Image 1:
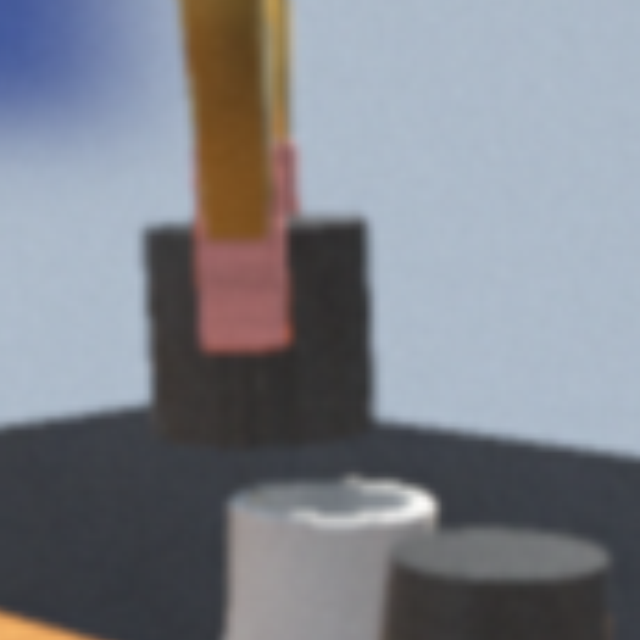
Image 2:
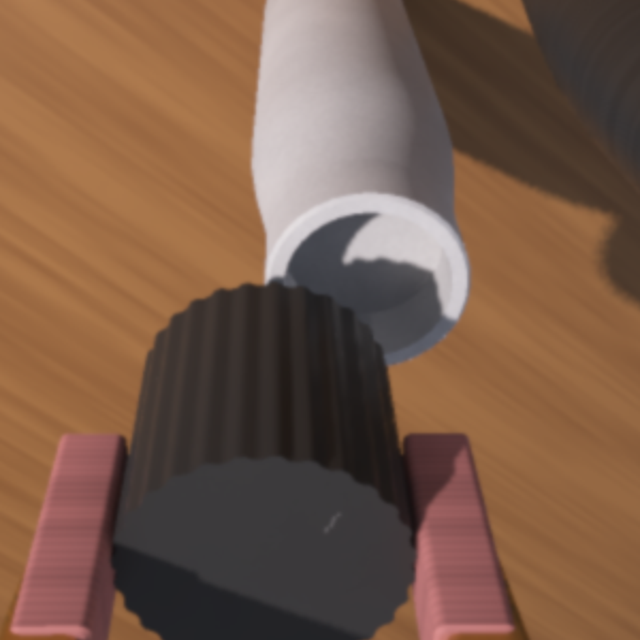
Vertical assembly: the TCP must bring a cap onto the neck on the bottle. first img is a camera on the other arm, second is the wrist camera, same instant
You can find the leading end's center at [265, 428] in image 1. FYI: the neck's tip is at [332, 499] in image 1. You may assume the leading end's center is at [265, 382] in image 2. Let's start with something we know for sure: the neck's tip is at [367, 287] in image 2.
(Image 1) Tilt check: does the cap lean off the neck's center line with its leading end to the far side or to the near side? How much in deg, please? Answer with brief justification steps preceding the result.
If it were straight, the cap would be seen about 81° from end-on
It's seen about 80° from end-on
Its rear end leans 81 - 80 = 1° to the near side, so its leading end points to the far side
=> far side, 1°
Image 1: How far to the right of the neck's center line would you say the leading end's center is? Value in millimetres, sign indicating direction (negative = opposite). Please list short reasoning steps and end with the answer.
Leading end at [265, 428], neck at [332, 499]
Gap along the axis ≈ 8.1 mm
Pushed straight on, it lands at [265, 480]
Its miss has a component of 67.3 px left
Scale that way ≈ 6.6 px/mm
Offset = 67.3 / 6.6 = 10.2 mm
=> -10.2
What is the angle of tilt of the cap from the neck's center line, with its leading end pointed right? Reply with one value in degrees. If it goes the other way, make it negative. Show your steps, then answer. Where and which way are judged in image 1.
Leading end at [265, 428]
10 mm back along its center line: [262, 364]
If it were straight, that would be at [265, 364]
The difference has a component of 3.0 px left
At about 6.49 px/mm, that's 3.0 / 6.49 = 0.5 mm
Its rear end leans asin(0.5 / 10) = 3° that way, so its leading end points right
=> 3
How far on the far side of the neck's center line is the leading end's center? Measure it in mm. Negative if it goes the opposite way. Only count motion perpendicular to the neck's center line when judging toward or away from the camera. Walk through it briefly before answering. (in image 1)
Image 1: leading end at [265, 428], neck at [332, 499]
Image 2: leading end at [265, 382], neck at [367, 287]
Let g be the gap along the axis, d the offset away from image 1's camera, and s the offset to the right in image 1
s ≈ -10.2 mm
In image 1 it looks 10.8 mm out along the axis: 0.98 g + 0.19 d = 10.8
In image 2 it looks -16.0 mm across the axis (right is positive): -1.0 d + 0.09 s = -16.0
Solving: g = 8.1 mm, d = 15.1 mm
=> 15.1
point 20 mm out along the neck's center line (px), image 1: [333, 364]
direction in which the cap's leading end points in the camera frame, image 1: [0.07, 0.97, 0.21]
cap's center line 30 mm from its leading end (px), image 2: [264, 556]
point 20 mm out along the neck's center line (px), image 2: [378, 372]
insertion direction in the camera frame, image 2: [0.01, -0.43, 0.90]
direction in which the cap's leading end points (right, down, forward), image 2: [0.00, -0.47, 0.88]
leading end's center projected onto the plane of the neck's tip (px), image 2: [267, 349]
